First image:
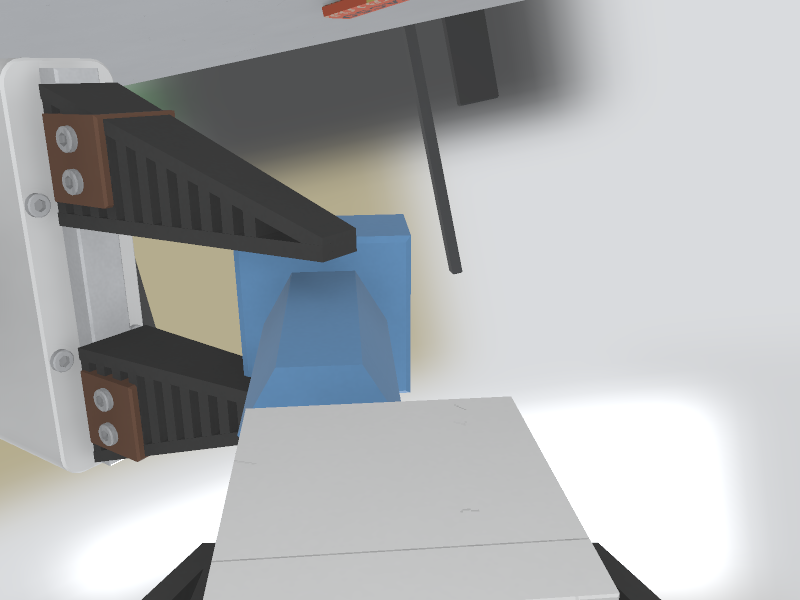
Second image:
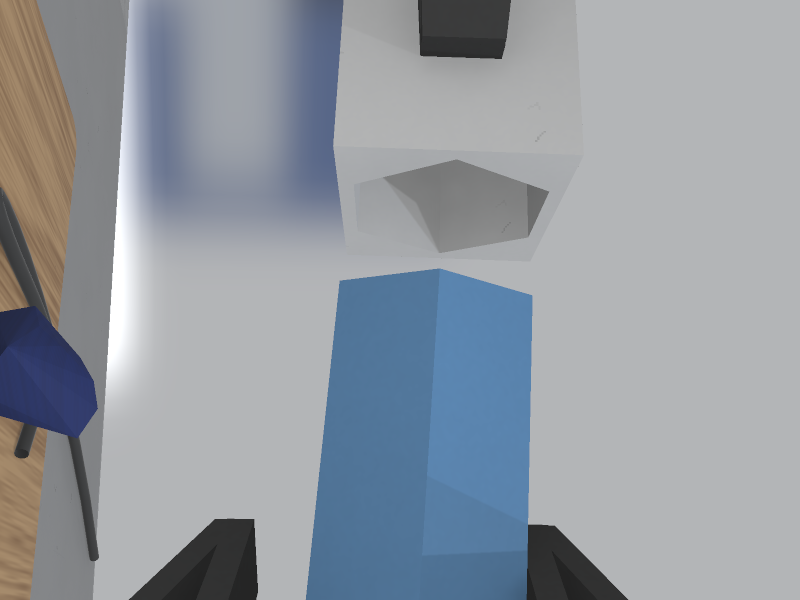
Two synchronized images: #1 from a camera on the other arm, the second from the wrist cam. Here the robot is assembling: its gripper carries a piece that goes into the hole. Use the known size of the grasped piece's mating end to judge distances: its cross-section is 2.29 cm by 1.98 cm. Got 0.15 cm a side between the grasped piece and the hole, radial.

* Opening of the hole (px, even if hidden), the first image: [381, 503]
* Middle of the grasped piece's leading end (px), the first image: [322, 431]
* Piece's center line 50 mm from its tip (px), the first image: [326, 301]
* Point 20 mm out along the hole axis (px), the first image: [371, 423]
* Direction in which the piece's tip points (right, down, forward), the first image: [0.07, 0.36, -0.93]
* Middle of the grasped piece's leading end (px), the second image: [432, 304]
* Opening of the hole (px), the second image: [446, 212]
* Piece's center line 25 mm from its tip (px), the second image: [417, 543]
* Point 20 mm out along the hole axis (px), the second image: [444, 368]
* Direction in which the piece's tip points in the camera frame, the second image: [0.08, -0.95, 0.31]
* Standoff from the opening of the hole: 15 mm
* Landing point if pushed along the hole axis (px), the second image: [434, 185]
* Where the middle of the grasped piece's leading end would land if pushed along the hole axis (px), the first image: [321, 492]

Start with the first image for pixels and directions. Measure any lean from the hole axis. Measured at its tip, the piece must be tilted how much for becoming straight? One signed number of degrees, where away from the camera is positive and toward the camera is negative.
-2°

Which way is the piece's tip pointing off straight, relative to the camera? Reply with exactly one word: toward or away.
away

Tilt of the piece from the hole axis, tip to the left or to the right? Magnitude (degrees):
Left, 1°

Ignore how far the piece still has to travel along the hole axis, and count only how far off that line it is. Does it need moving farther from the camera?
Yes.

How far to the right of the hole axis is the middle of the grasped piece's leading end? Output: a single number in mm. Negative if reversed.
-7

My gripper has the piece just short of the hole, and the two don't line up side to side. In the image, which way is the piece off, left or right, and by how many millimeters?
Left, 7 mm

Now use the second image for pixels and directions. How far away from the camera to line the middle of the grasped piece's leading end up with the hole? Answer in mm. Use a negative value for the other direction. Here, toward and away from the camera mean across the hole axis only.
+7

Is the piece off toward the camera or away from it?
toward
